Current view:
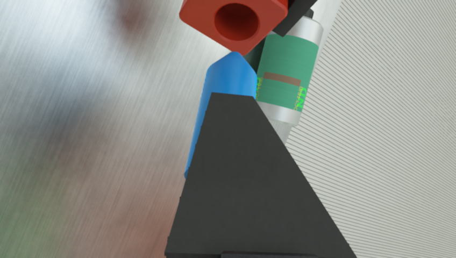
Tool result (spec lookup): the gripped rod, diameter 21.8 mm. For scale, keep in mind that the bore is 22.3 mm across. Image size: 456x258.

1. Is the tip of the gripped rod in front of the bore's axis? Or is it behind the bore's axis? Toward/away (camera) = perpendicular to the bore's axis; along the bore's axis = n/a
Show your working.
Tip at [234, 57], bore at [236, 24]
Gap along the axis ≈ 25.2 mm
Pushed straight in, it lands at [240, 21]
Its miss has a component of 3.6 px toward the viewer
Scale that way ≈ 1.69 px/mm
Offset = 3.6 / 1.69 = 2.1 mm
Final answer: in front

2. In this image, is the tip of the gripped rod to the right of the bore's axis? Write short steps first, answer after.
Tip at [234, 57], bore at [236, 24]
Gap along the axis ≈ 25.2 mm
Pushed straight in, it lands at [240, 21]
Its miss has a component of 3.7 px to the right
Scale that way ≈ 2.02 px/mm
Offset = 3.7 / 2.02 = 1.8 mm
Final answer: yes
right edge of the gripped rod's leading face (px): [241, 58]
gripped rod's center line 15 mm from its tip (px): [230, 81]
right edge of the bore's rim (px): [257, 28]
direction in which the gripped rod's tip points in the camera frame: [0.12, -0.83, 0.55]
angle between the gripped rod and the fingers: 7 degrees
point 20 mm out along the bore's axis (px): [231, 51]
